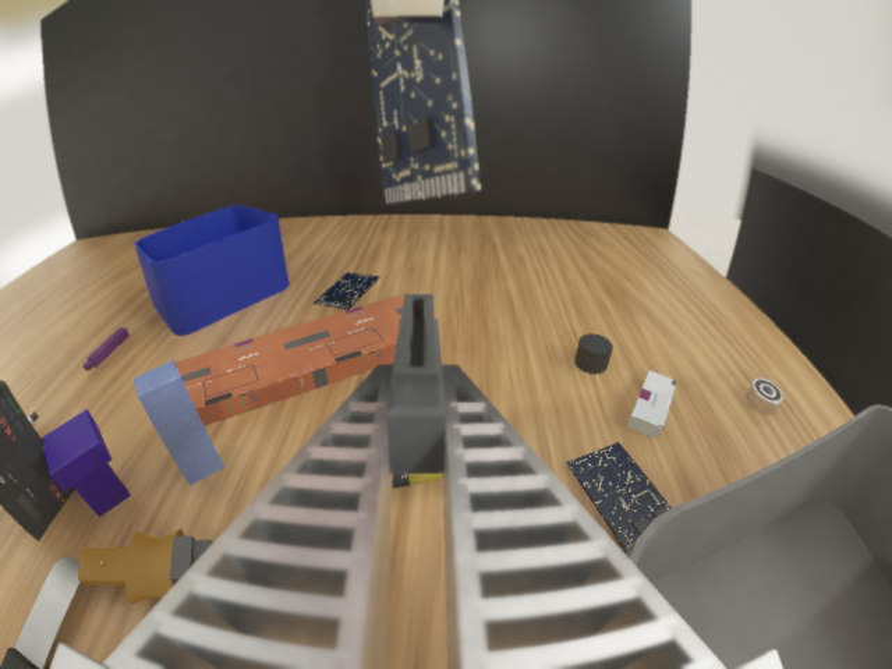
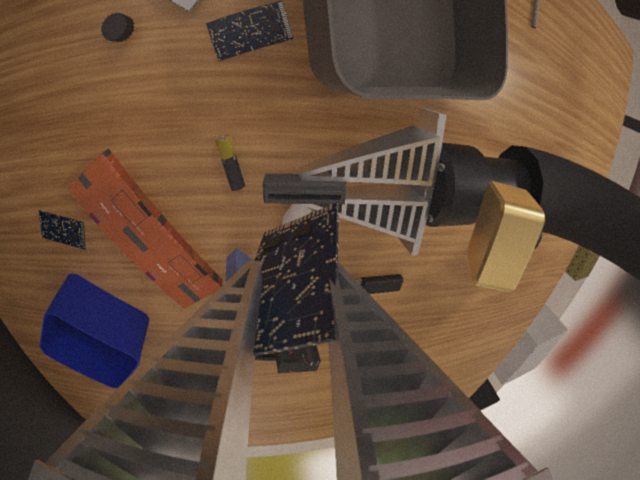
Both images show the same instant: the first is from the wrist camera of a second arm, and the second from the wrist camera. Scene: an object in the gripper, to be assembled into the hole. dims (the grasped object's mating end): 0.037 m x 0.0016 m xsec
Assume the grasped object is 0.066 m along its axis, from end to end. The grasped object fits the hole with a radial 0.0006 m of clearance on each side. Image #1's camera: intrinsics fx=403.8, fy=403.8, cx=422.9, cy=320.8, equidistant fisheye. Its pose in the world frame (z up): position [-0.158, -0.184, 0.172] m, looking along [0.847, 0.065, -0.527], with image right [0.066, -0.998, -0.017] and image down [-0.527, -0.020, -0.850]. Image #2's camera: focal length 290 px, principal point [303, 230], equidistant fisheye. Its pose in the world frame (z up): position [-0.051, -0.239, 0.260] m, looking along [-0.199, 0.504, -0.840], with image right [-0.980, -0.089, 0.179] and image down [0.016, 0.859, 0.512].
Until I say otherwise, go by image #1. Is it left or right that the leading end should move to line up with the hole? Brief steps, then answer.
Leading end at [423, 199], hole at [417, 324]
Gap along the axis ≈ 27.0 mm
Pushed straight in, it lands at [423, 319]
Its miss has a component of 6.2 px right
Scale that way ≈ 4.45 px/mm
Offset = 6.2 / 4.45 = 1.4 mm
=> Left

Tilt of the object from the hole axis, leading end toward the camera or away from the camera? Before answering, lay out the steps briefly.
Leading end at [423, 199]
30 mm back along its center line: [409, 65]
If it were straight, that would be at [423, 60]
The difference has a component of 3.8 px away from the camera
At about 1.12 px/mm, that's 3.8 / 1.12 = 3.4 mm
Its rear end leans asin(3.4 / 30) = 7° that way, so its leading end points toward the camera
=> Toward

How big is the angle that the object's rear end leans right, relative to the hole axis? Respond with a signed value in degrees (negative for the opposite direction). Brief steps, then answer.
Leading end at [423, 199]
30 mm back along its center line: [409, 65]
If it were straight, that would be at [423, 60]
The difference has a component of 14.0 px left
At about 4.82 px/mm, that's 14.0 / 4.82 = 2.9 mm
Its rear end leans asin(2.9 / 30) = 6° that way, so its leading end points right
=> -6

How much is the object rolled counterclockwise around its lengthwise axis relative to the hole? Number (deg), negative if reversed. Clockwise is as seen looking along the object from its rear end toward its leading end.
30

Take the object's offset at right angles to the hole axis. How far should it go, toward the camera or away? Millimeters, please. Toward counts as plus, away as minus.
+2.7 mm

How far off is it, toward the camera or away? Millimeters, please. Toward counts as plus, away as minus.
-2.7 mm

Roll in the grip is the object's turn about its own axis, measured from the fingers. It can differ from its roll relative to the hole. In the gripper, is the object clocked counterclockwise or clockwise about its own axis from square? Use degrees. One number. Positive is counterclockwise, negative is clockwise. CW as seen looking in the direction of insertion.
30
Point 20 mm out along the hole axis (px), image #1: [417, 234]
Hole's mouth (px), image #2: [304, 197]
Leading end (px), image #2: [299, 219]
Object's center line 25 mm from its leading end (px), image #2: [292, 256]
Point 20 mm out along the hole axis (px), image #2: [305, 214]
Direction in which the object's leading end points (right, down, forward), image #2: [0.10, -0.58, 0.81]
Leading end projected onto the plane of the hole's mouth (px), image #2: [299, 195]

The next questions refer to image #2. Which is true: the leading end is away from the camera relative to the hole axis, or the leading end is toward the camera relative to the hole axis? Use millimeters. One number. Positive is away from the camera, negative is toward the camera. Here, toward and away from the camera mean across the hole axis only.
-1.5
